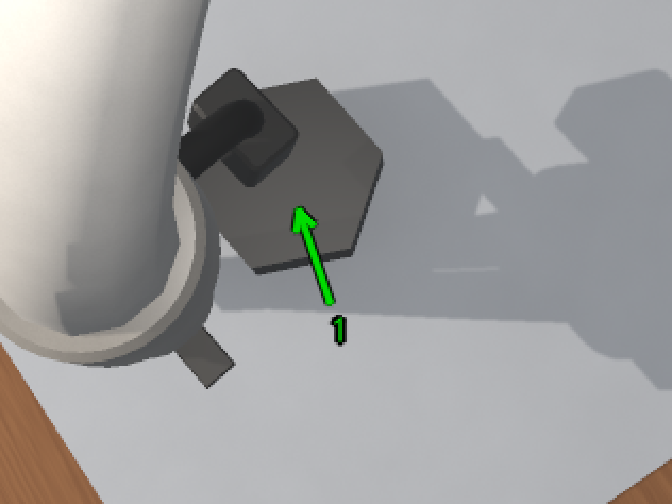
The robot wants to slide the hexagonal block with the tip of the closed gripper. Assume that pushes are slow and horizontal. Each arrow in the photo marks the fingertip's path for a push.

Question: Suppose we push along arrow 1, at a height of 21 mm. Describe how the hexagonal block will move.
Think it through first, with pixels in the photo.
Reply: The push goes from (329, 302) to (299, 211).
In the photo, it goes mostly up.
The center of mass is at (286, 178).
The push's line passes through the center of mass.
Pushing up, through the center of mass, slides it with almost no turn.
Answer: It slides along with almost no turn.
